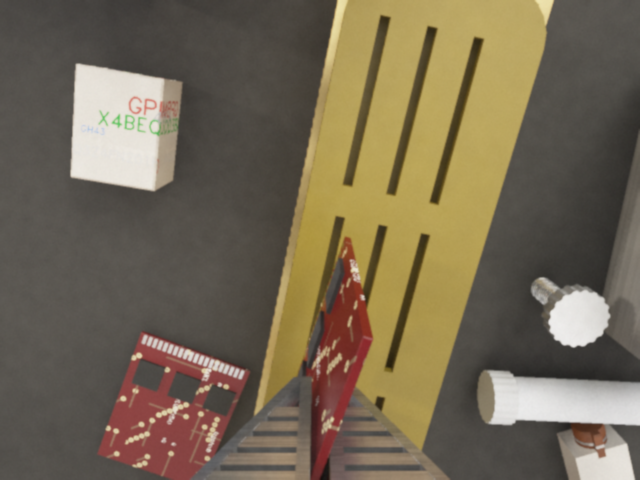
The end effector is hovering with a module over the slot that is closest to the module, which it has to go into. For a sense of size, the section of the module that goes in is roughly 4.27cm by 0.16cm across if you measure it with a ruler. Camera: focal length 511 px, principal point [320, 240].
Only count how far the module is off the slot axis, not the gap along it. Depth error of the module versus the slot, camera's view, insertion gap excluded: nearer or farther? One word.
farther

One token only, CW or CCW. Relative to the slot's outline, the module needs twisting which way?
CCW

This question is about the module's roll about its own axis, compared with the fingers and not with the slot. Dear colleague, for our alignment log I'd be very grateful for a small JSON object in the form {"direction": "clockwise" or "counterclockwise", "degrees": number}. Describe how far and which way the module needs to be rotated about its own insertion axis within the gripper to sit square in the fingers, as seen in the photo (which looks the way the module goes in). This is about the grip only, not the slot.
{"direction": "counterclockwise", "degrees": 18}

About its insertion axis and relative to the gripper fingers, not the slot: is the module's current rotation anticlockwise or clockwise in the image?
clockwise

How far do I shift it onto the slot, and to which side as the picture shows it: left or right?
1 mm to the right
